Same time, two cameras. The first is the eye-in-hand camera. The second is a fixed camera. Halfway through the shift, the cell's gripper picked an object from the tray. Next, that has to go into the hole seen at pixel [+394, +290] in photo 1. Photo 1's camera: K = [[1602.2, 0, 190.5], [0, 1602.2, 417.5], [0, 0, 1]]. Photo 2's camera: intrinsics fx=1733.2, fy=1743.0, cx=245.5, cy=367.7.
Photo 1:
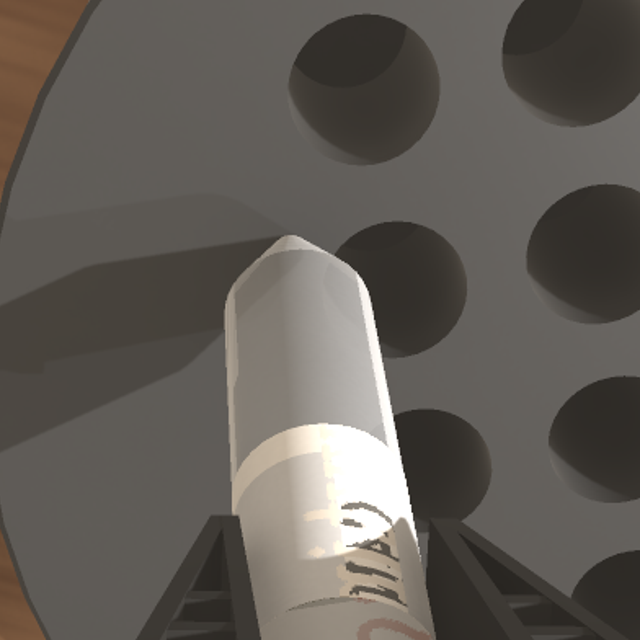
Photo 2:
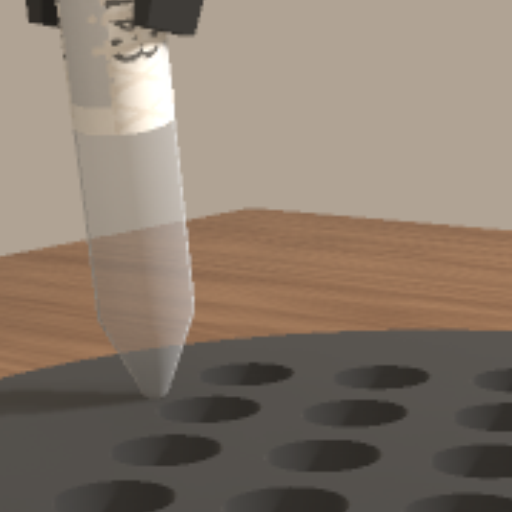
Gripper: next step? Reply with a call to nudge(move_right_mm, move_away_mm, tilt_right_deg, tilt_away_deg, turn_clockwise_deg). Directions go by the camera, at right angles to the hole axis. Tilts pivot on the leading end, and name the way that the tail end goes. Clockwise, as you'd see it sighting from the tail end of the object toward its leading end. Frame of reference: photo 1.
nudge(12.6, 8.2, 0, -11, 0)

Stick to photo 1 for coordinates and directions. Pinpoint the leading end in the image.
[290, 250]

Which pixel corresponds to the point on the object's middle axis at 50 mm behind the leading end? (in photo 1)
[316, 478]

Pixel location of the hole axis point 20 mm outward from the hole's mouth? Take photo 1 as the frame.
[408, 344]

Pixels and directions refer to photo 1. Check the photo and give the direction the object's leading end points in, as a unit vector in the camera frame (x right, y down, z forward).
[-0.01, -0.57, 0.82]

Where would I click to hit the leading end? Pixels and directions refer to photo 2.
[155, 393]

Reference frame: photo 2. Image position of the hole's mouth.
[208, 409]

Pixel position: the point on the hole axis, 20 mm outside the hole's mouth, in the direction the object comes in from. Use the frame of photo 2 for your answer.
[203, 301]

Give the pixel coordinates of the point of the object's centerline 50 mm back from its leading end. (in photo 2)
[125, 136]

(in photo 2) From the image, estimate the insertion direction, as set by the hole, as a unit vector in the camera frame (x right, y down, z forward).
[0.04, 0.97, 0.23]

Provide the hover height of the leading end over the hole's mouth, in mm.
0.6 mm

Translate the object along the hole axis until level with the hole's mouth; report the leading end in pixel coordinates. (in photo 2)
[156, 396]

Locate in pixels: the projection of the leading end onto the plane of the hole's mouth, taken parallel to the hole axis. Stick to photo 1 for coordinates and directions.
[290, 249]

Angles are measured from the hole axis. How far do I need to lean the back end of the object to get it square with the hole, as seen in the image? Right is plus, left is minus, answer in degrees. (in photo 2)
3°

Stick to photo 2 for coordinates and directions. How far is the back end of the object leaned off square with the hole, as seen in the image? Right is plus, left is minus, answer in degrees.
-3°
